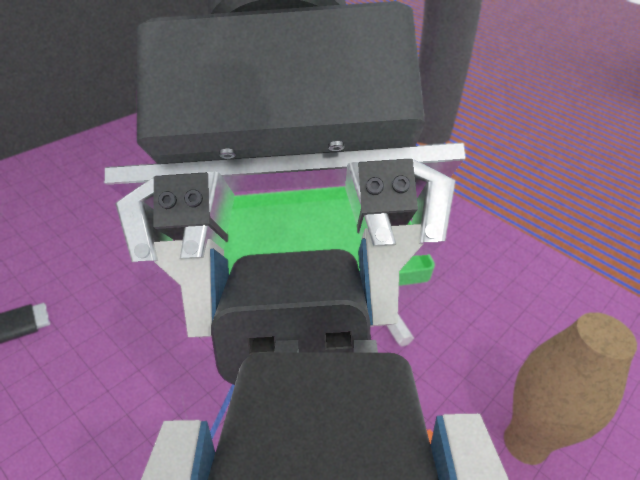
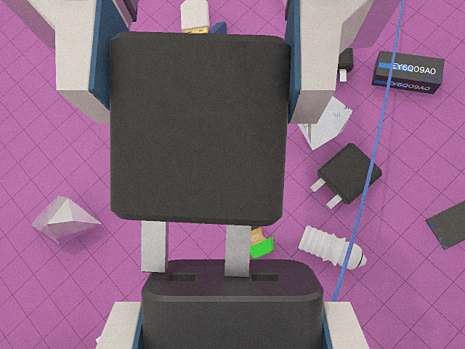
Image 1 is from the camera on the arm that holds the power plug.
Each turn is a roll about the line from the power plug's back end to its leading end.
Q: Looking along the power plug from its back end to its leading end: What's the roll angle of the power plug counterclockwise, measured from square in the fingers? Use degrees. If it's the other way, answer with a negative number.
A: 0
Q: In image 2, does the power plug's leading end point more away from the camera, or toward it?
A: Away
